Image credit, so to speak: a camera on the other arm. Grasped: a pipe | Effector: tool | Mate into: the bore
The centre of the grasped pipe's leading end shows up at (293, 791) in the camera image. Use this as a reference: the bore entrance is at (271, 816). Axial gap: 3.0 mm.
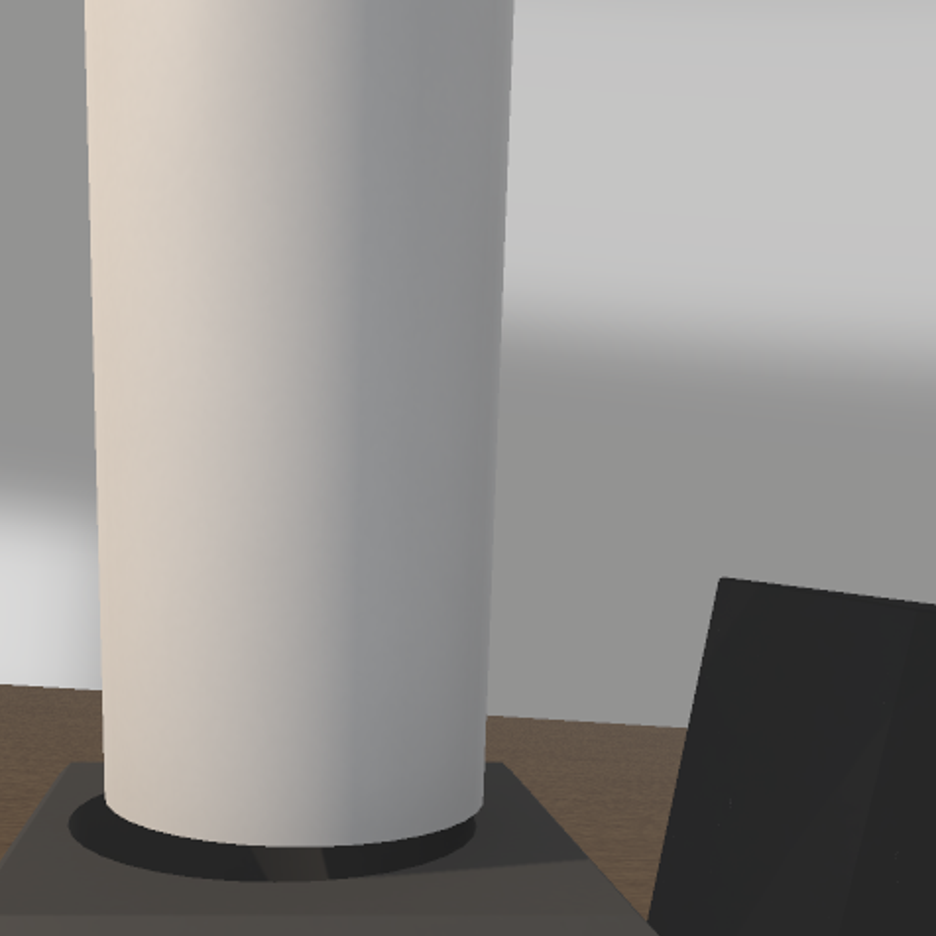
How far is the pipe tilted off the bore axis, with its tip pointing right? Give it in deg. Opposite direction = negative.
0
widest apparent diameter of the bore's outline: 408 px
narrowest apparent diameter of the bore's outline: 113 px
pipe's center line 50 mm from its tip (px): (296, 244)
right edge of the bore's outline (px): (473, 817)
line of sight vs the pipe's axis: 75°
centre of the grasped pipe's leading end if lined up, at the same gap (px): (271, 787)
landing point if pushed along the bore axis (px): (292, 820)
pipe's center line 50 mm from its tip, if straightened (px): (296, 244)
